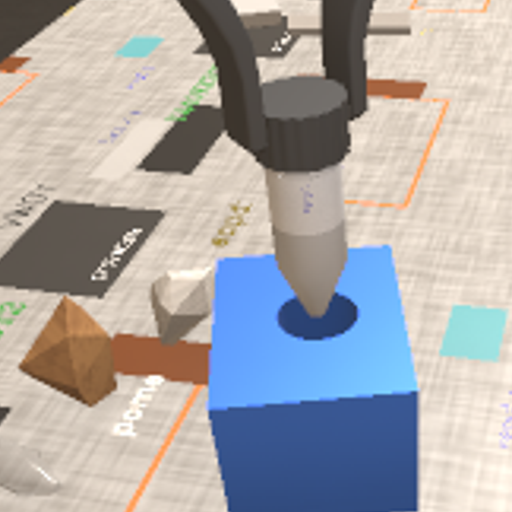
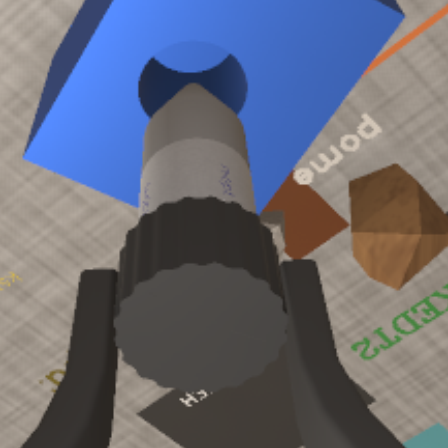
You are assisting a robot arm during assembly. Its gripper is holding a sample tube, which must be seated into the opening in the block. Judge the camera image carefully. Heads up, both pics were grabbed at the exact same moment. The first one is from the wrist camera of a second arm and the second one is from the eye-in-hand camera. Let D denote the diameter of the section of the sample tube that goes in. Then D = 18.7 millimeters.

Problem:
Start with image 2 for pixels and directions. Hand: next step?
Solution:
It's lined up and straight, so guide it straight in.
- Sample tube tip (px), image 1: (316, 312)
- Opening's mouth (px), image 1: (317, 314)
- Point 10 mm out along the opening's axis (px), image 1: (314, 284)
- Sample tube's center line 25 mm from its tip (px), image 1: (309, 231)
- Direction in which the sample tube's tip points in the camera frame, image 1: [0.04, 0.74, 0.67]
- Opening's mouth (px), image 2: (192, 89)
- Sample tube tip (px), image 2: (193, 93)
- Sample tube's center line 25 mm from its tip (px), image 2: (195, 168)
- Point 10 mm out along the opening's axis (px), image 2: (193, 116)
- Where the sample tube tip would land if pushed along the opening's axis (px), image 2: (193, 91)
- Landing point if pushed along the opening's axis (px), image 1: (317, 314)
